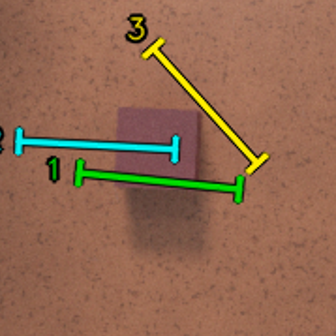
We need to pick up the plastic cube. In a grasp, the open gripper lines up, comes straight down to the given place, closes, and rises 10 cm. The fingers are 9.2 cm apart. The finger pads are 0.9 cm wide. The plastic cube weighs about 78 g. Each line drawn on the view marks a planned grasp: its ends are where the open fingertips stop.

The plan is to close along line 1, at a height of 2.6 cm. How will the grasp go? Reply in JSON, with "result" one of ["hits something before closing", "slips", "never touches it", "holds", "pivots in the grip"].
{"result": "holds"}
